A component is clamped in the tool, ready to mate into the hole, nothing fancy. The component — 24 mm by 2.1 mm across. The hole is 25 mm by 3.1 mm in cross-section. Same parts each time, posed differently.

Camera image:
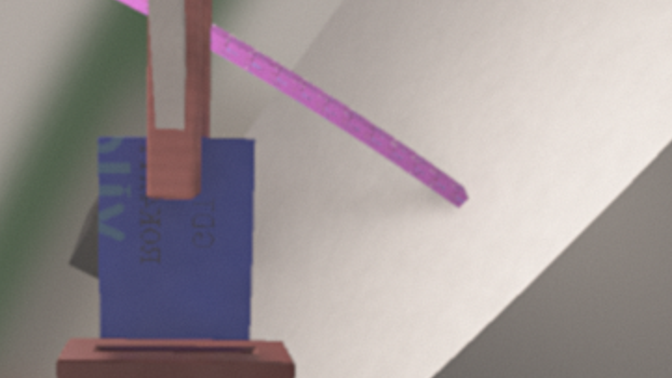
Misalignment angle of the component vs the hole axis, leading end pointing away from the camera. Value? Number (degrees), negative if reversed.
0
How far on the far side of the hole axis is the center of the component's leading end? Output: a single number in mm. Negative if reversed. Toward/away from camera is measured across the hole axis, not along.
-0.4
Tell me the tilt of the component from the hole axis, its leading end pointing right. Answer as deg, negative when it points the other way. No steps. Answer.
0
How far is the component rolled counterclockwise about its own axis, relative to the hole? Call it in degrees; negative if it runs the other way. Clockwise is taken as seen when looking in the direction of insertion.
0
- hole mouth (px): (176, 348)
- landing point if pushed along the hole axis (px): (174, 349)

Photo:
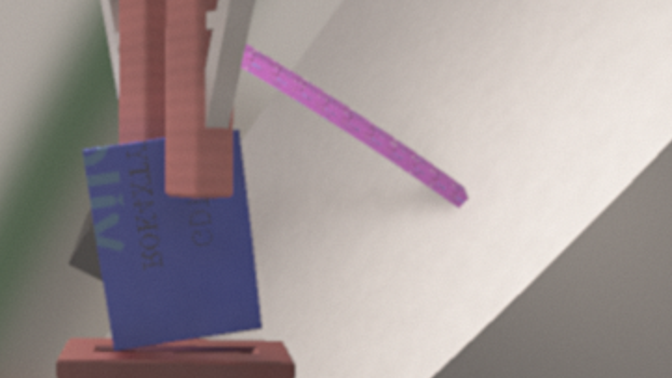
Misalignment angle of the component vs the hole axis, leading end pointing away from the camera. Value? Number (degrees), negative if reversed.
2
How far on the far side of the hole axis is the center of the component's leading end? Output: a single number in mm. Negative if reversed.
-0.6
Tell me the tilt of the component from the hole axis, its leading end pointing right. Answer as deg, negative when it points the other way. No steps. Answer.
8
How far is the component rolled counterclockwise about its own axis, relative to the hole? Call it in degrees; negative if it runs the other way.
5
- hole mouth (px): (176, 348)
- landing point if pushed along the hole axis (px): (187, 350)

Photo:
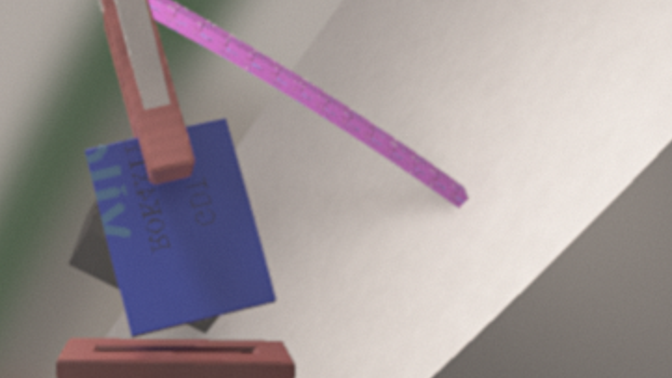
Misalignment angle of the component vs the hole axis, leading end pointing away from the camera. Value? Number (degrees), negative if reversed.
-17
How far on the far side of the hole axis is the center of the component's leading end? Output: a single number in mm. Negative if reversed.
0.2
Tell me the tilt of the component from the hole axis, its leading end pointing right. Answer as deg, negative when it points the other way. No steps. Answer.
15
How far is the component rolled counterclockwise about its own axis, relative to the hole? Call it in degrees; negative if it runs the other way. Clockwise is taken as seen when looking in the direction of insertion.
4
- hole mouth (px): (176, 348)
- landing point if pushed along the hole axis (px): (203, 349)

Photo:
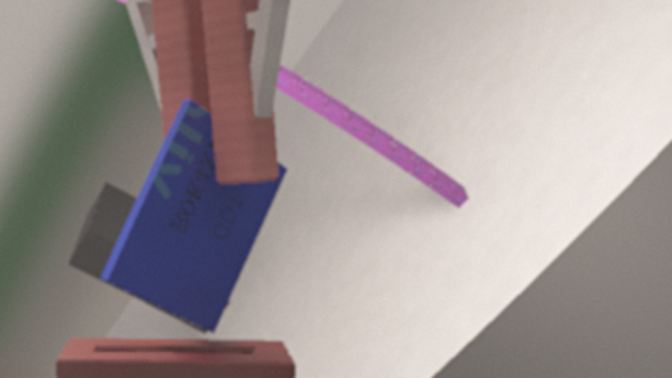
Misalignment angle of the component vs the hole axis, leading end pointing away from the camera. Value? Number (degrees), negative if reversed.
-14
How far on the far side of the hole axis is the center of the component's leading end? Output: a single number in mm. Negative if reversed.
3.2
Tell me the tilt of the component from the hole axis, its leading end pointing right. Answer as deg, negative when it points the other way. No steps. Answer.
-24
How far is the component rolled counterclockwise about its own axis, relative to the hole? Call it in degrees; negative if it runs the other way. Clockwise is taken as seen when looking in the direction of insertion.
36
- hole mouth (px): (176, 348)
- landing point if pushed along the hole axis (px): (159, 344)

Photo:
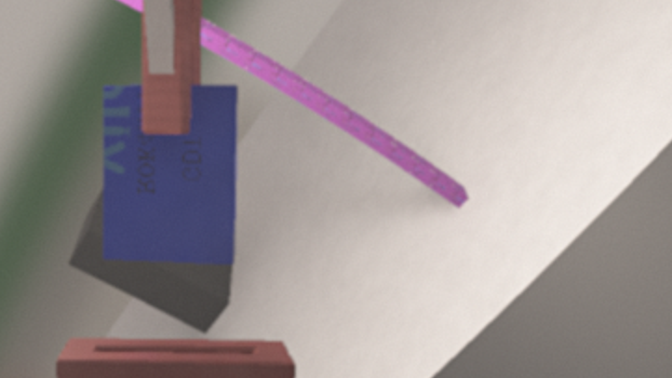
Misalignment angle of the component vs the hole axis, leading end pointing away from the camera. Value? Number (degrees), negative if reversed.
0
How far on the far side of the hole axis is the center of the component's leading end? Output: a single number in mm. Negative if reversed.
19.2
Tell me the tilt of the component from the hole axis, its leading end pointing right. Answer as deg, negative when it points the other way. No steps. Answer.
0
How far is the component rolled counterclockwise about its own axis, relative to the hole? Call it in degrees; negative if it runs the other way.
-11
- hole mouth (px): (176, 348)
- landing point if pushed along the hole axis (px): (167, 323)

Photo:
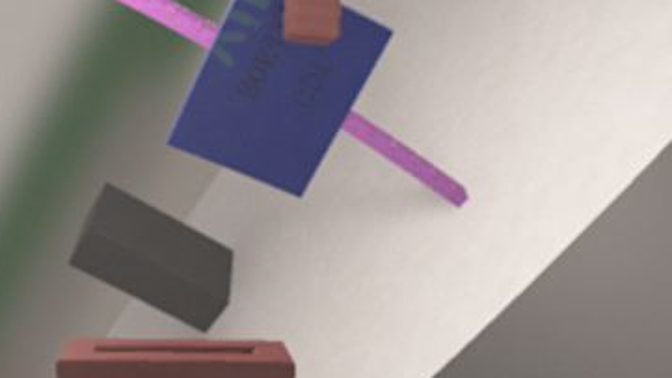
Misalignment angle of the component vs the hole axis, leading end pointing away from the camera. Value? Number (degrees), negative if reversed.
21
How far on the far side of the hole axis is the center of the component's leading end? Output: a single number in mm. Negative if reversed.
6.3
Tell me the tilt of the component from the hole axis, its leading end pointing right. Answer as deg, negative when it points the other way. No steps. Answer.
-23
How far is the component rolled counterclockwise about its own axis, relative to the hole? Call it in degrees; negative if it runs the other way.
6
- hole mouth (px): (176, 348)
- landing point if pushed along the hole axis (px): (230, 341)

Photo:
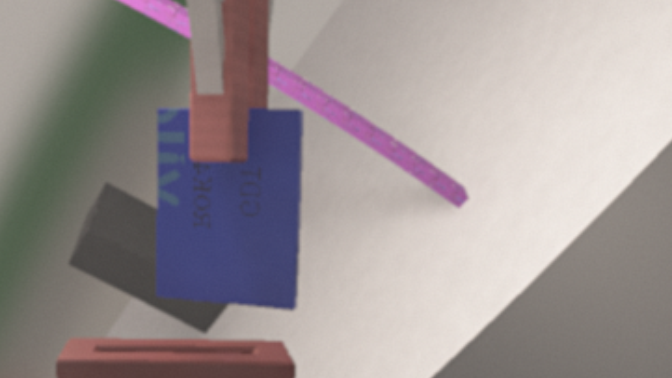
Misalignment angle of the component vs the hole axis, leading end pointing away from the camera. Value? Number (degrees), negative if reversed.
2
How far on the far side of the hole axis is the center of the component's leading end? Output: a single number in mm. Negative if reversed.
5.5
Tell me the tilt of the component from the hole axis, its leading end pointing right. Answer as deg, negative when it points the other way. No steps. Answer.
0
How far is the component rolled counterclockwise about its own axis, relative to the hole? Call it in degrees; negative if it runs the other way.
-23
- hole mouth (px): (176, 348)
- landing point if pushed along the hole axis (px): (224, 342)

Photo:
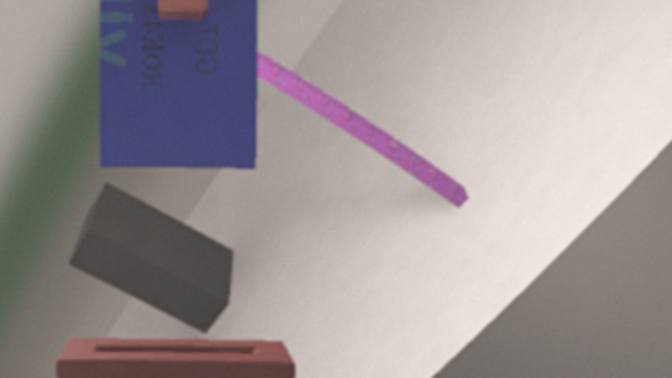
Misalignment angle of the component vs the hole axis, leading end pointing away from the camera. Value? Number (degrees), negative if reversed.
0
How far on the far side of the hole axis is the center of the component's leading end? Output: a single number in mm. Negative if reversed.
0.0
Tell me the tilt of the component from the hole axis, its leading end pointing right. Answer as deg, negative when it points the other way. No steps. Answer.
0
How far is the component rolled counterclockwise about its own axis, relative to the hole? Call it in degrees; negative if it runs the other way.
0
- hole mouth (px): (176, 348)
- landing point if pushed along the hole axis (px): (176, 348)
